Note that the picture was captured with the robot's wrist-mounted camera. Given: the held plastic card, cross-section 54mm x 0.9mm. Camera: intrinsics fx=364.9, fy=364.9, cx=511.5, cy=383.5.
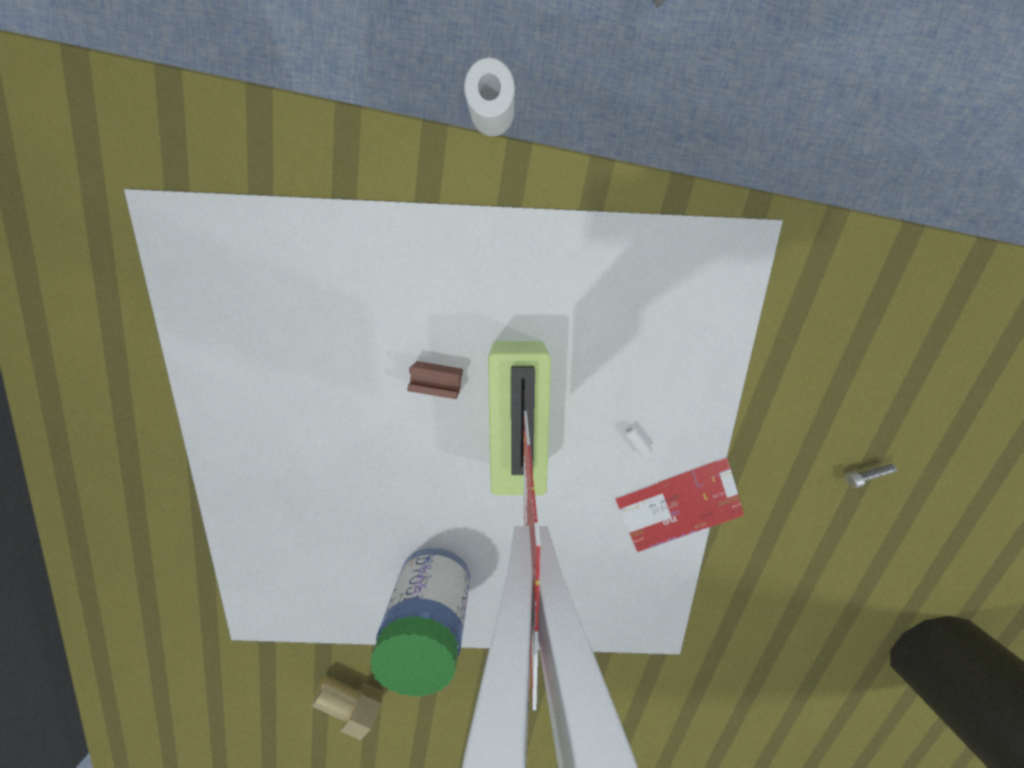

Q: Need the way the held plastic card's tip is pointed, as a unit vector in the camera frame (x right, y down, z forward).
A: [0.00, -0.29, 0.96]
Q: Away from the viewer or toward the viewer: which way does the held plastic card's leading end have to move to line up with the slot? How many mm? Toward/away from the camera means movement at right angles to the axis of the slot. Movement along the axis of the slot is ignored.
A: toward, 3 mm
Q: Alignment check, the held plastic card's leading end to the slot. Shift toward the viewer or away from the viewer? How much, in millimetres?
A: toward, 3 mm
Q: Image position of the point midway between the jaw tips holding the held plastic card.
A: x=530, y=548
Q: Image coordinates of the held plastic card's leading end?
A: x=524, y=463
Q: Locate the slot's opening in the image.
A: x=522, y=424
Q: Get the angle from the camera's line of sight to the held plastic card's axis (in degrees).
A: 29 degrees
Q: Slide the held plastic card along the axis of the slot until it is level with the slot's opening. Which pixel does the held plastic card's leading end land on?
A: x=522, y=429
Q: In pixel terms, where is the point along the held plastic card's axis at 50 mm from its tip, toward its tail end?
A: x=529, y=536
